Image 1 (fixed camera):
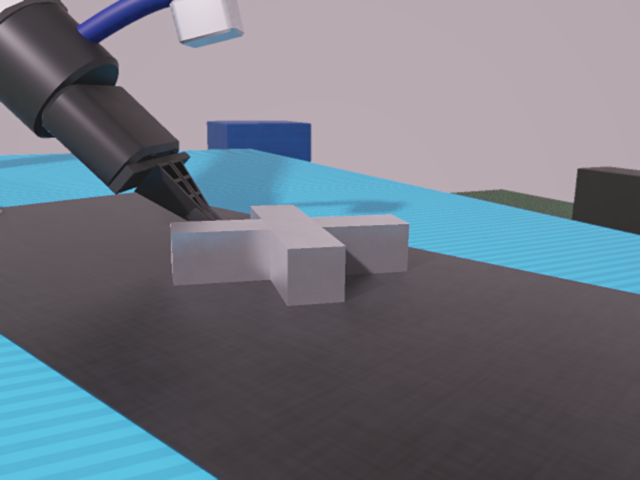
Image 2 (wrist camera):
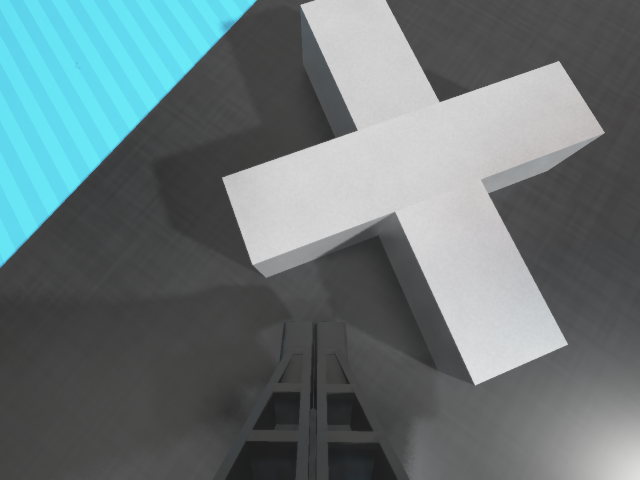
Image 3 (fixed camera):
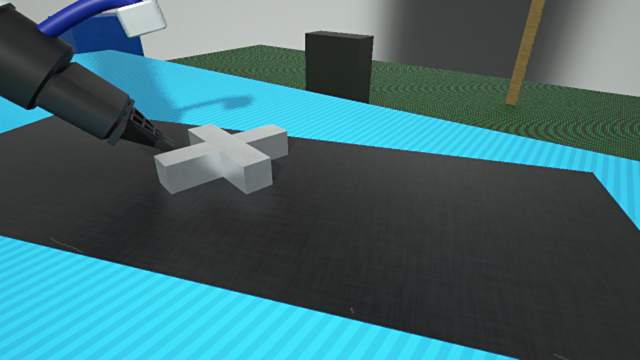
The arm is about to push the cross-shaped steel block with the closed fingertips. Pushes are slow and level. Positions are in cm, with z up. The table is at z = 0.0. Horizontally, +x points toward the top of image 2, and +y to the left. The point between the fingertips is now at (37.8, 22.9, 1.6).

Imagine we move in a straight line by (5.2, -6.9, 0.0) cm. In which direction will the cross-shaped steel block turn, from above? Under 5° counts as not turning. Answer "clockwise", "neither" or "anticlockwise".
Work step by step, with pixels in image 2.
The push goes from (314, 332) to (519, 171).
In image 2, it goes mostly right.
The center of mass is at (406, 173).
The push's line passes below the center of mass.
Pushing right, below the center of mass, turns it counterclockwise.
Answer: anticlockwise

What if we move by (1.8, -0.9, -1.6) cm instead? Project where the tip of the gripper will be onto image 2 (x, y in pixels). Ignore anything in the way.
(339, 278)

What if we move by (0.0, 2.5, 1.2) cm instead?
(218, 333)
